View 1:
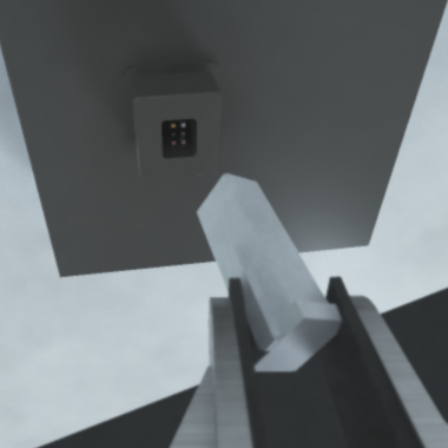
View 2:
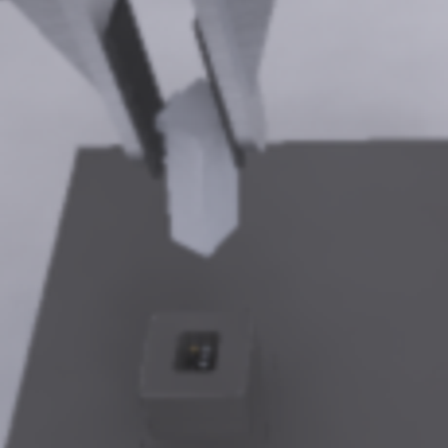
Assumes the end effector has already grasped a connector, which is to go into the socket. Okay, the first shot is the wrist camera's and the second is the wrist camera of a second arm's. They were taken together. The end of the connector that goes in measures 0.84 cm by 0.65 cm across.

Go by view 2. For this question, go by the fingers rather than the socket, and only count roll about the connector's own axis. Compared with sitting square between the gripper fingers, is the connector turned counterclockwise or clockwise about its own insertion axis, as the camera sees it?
Clockwise
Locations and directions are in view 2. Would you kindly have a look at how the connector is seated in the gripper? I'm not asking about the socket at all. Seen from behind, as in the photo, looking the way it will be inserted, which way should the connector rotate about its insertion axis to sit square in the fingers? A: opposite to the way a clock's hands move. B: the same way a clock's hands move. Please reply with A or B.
A
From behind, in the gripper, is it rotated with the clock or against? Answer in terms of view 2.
with
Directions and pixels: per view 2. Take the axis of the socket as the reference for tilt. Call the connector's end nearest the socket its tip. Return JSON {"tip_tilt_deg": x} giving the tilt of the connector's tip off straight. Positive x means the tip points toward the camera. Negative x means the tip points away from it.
{"tip_tilt_deg": -7.0}
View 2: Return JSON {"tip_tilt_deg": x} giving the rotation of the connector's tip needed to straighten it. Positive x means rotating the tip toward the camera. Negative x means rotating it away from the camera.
{"tip_tilt_deg": 7.0}
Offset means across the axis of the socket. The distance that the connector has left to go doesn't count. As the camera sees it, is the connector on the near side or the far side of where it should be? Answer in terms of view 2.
the far side
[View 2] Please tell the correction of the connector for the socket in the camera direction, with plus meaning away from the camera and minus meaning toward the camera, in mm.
-1.7 mm
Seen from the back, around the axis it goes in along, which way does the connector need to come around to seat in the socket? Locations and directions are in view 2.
Counterclockwise
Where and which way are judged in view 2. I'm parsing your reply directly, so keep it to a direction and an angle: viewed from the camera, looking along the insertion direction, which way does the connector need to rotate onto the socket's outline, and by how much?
counterclockwise 29.3°
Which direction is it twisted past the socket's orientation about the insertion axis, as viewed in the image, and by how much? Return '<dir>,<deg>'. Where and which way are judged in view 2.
clockwise,29.3
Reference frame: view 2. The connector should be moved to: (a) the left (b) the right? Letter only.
a
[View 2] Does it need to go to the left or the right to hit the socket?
left
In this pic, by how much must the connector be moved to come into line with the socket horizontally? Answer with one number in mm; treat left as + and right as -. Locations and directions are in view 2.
+5.3 mm
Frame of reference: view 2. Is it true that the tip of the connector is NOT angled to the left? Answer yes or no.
no
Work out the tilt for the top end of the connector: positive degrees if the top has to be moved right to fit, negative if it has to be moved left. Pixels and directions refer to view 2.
-6.4°
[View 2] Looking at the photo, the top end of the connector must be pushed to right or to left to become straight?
left
